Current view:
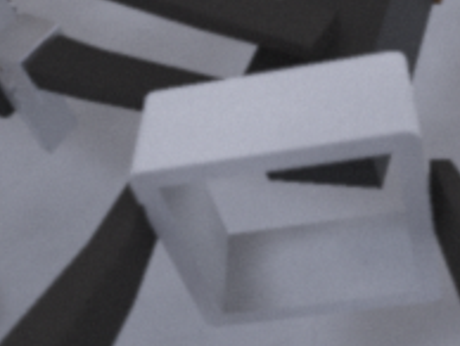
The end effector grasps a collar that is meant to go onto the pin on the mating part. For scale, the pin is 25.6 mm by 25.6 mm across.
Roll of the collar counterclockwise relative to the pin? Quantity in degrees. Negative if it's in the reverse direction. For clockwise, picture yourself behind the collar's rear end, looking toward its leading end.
-3

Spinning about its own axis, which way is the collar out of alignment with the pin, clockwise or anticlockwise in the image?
It's out clockwise.

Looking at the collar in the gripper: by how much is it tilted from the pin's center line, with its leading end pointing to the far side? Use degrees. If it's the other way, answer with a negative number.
+10

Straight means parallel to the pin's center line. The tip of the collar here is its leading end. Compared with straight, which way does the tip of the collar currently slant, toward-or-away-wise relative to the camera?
Away from the camera

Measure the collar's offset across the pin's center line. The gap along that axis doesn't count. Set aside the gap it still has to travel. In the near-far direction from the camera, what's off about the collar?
It's too near the camera.

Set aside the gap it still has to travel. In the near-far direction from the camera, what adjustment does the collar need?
Move it farther from the camera.

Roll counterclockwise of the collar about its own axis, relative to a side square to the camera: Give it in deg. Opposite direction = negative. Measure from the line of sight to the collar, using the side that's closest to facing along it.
+11

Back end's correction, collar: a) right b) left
b

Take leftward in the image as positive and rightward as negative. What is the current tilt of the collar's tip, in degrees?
16°

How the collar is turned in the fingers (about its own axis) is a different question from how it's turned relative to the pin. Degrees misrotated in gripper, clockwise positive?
-12°
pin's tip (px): [308, 144]
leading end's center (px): [297, 161]
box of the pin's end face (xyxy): [231, 97, 382, 189]
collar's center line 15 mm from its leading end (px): [298, 226]
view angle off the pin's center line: 53°
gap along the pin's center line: 10.0 mm
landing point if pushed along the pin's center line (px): [312, 122]
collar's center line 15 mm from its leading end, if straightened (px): [272, 228]
